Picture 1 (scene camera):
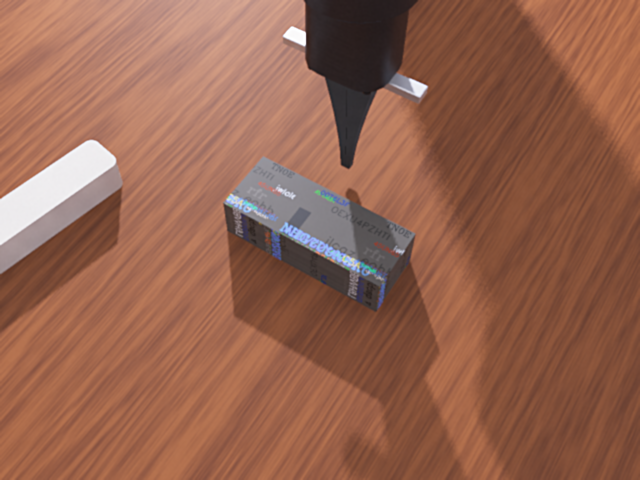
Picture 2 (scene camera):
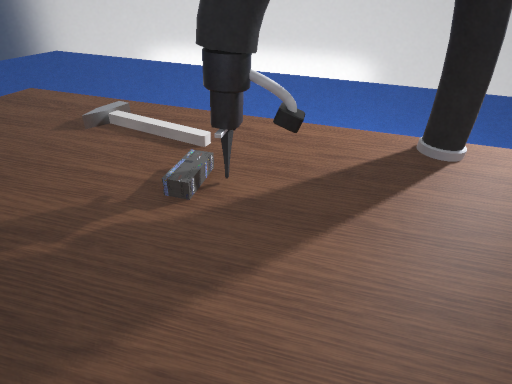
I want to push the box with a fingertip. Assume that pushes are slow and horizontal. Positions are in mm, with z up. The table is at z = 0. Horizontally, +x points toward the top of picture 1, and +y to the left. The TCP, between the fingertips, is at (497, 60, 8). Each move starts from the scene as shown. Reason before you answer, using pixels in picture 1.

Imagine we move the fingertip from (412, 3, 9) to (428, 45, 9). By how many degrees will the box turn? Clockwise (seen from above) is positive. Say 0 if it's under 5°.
Center of mass: (318, 232)
Path: (449, 281) to (374, 256)
The line of the push goes through the center of mass.
That leaves almost no lever to turn it.
Answer: 0

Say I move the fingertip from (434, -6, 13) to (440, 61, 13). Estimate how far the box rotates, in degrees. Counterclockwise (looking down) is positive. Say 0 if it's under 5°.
Center of mass: (318, 232)
Path: (461, 244) to (347, 235)
The line of the push goes through the center of mass.
The fingertip meets that side 63° from head-on, so it slides along it, and the force ends up left of the center of mass.
That turns it clockwise.
Answer: -13
